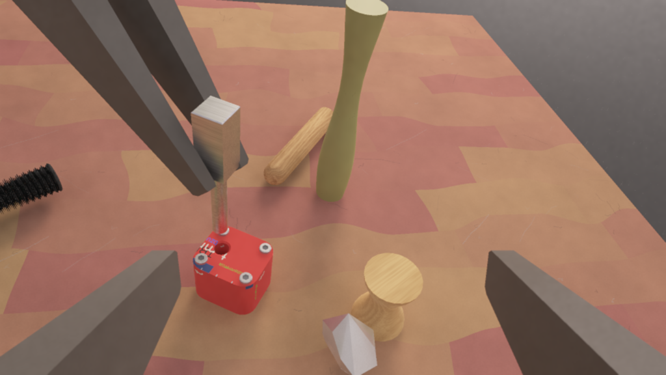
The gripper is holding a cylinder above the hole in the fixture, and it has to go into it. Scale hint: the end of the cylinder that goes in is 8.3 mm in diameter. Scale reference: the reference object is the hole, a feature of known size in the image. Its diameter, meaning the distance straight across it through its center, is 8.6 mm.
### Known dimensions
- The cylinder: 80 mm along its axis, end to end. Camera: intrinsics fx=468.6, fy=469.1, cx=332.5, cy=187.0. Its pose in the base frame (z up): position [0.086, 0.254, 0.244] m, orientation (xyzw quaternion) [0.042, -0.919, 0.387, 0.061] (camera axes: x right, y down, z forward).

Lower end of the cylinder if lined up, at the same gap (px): x=221, y=235
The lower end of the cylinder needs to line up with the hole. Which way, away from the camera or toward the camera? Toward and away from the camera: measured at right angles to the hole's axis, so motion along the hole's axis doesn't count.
Toward
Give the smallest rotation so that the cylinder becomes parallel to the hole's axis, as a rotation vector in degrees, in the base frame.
[0, 0, 0]
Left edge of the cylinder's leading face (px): x=213, y=229
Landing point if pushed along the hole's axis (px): x=220, y=241
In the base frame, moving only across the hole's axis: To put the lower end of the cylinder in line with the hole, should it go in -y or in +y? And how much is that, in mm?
+y, 4.2 mm
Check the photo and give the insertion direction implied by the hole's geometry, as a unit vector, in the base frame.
[0.00, 0.00, -1.00]
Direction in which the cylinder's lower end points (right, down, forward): [-0.14, 0.71, 0.69]
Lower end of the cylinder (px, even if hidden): x=220, y=229
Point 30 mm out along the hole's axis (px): x=220, y=212
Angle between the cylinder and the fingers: 49°
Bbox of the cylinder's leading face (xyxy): [213, 224, 226, 233]
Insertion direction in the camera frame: [-0.14, 0.71, 0.69]
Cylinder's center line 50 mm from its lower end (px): x=217, y=161
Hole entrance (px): x=221, y=247
